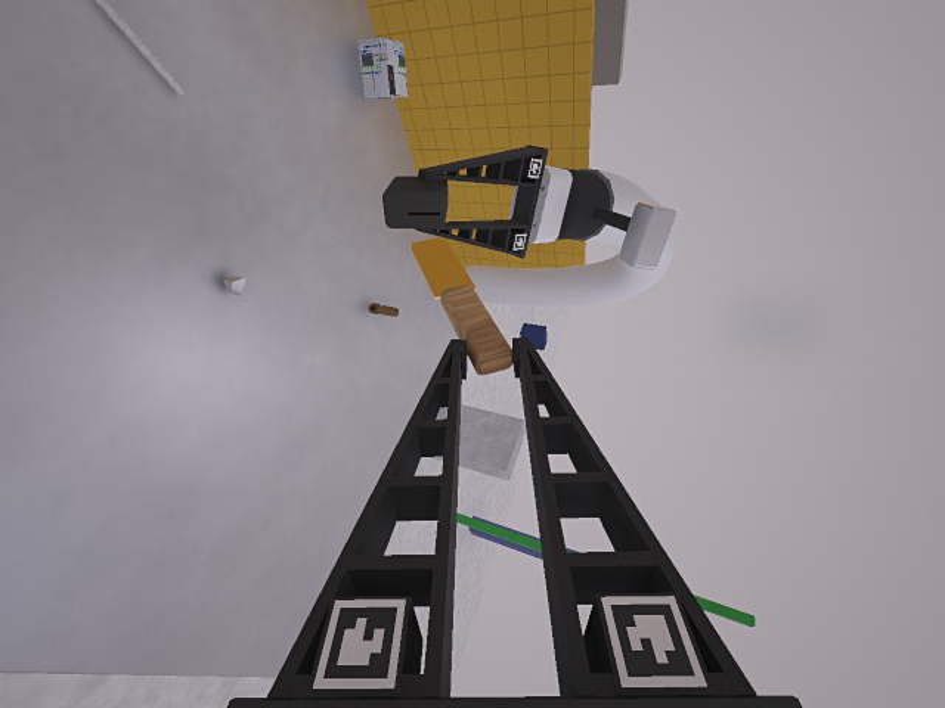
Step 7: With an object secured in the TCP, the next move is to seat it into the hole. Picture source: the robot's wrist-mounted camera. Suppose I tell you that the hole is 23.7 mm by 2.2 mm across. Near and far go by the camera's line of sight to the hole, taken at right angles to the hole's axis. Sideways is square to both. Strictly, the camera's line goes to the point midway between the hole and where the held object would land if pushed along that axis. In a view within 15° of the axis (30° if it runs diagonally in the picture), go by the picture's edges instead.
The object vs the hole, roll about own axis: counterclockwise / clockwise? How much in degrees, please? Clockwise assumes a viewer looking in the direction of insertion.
3° counterclockwise

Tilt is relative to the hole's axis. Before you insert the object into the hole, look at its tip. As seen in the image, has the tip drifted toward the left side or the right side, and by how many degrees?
The left side, 21 degrees

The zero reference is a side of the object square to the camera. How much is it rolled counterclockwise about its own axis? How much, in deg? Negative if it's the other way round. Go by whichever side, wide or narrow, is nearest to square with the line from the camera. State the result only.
-21
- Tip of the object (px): (426,240)
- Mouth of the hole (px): (423,213)
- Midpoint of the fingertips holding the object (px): (489,347)
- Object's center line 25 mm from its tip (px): (437,260)
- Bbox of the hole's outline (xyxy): [407, 212, 439, 215]
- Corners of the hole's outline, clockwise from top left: (407,212), (439,212), (439,215), (407,215)
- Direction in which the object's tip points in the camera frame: [-0.33, -0.65, 0.69]
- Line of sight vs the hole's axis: 18°

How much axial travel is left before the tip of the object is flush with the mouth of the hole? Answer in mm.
Hard to tell from this far: probably 44 to 77 mm. A closer look would help.
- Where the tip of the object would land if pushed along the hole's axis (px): (433,213)
